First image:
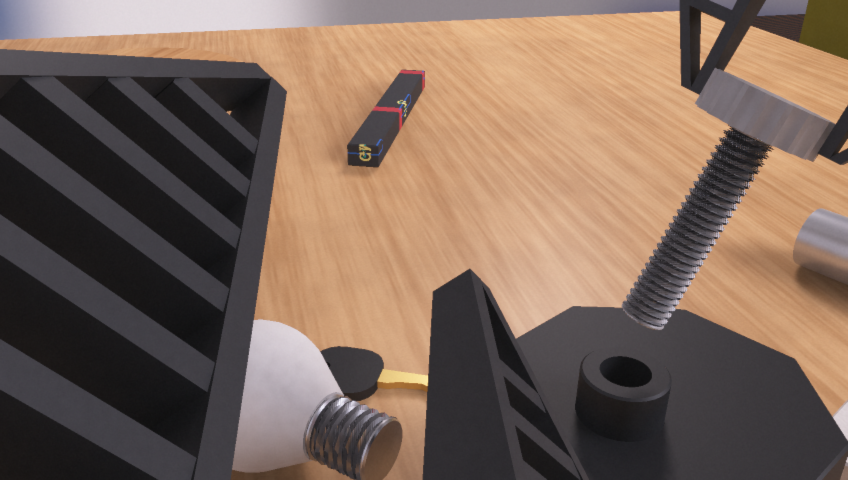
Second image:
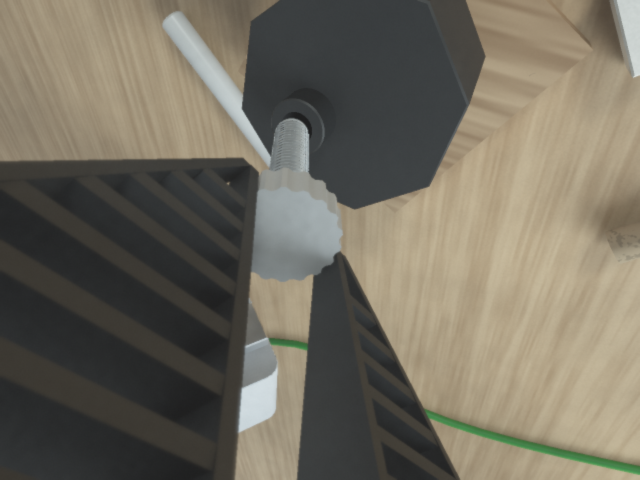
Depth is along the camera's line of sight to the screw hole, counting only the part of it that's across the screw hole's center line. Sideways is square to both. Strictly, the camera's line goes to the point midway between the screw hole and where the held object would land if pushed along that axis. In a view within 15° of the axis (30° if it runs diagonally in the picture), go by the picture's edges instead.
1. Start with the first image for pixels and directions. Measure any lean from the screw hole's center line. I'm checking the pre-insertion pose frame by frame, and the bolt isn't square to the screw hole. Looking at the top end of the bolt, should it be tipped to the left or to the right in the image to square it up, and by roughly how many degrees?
To the left, about 20°

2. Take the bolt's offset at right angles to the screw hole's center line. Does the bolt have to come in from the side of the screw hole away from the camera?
Yes

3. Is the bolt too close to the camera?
No.

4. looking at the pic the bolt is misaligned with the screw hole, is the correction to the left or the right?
to the left

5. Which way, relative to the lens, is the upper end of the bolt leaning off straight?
Away from the lens
